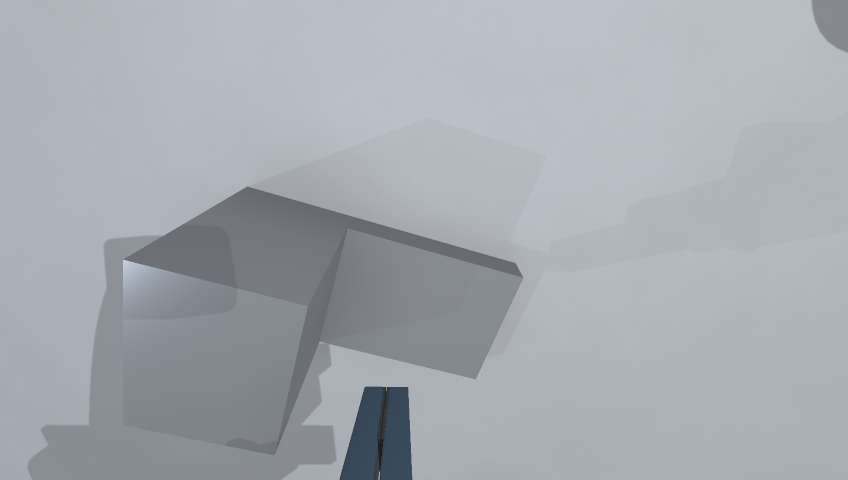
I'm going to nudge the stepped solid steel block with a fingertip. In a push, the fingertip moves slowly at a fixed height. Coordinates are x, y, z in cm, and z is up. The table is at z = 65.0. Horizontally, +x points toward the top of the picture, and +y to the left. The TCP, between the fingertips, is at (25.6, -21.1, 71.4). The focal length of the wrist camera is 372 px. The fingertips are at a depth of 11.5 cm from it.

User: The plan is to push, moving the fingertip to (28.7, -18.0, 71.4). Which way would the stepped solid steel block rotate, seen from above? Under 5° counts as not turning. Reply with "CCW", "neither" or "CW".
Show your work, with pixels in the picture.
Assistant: The push goes from (386, 403) to (271, 319).
In the picture, it goes mostly left.
The center of mass is at (305, 302). Projected to the push's height, it's at (269, 369).
The push's line passes above the center of mass.
Pushing left, above the center of mass, turns it counterclockwise.
Answer: CCW

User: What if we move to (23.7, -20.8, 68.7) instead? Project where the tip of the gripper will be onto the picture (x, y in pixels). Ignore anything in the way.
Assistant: (387, 383)

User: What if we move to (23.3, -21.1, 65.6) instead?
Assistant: (399, 341)

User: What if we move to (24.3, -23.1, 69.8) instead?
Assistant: (447, 393)

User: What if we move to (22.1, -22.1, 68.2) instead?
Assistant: (420, 403)

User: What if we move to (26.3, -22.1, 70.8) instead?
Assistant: (420, 367)

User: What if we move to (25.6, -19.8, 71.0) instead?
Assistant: (349, 391)
